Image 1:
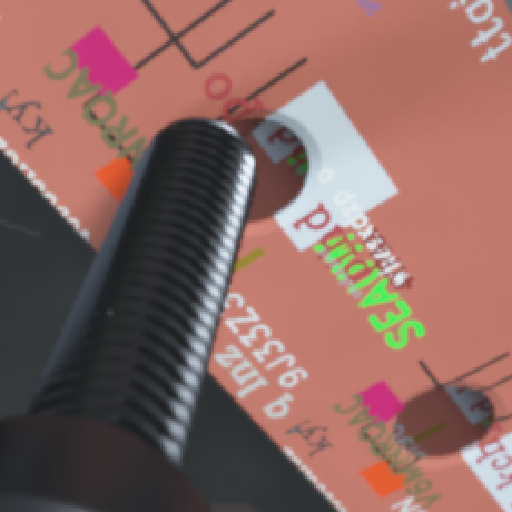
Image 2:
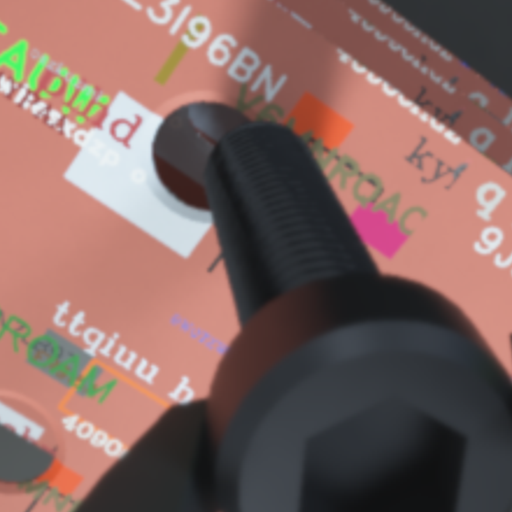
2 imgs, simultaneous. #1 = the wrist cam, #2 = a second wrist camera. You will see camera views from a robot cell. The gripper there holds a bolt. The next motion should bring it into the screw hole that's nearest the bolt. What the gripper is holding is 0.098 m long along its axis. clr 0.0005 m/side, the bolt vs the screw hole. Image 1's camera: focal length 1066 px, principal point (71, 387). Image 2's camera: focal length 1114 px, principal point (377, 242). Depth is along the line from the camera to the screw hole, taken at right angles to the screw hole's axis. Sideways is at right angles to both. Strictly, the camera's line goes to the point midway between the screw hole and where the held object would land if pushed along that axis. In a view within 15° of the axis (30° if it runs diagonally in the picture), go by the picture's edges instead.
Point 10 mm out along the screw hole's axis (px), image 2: (198, 178)
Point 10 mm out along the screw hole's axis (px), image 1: (256, 205)
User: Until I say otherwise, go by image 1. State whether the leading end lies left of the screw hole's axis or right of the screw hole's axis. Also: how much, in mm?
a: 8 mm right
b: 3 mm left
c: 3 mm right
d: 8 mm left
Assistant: d
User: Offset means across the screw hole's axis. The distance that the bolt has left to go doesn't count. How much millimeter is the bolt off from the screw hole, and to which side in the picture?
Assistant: 8 mm to the left
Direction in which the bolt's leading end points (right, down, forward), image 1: [0.25, -0.61, 0.75]
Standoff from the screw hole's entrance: 4 mm
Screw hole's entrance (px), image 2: (208, 158)
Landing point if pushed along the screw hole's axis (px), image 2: (263, 166)
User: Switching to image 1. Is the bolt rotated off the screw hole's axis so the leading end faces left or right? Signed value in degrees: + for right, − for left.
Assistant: 14
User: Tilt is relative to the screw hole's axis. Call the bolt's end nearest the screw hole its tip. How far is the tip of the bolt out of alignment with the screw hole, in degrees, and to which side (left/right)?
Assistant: 14 degrees, right
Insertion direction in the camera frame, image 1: [0.00, -0.65, 0.76]
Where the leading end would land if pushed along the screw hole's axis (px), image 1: (197, 156)
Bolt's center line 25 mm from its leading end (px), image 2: (279, 221)
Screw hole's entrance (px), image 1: (249, 175)
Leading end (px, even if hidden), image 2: (260, 174)
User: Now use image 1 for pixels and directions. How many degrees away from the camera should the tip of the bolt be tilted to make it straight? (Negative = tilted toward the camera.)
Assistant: -6°
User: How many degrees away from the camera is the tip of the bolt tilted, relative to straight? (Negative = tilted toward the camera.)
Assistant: 6°
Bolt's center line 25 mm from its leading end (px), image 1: (172, 245)
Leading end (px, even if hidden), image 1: (199, 169)
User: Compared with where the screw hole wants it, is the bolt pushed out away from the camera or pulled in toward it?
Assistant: Pulled in
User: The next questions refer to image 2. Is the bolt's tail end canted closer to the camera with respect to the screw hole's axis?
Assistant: Yes
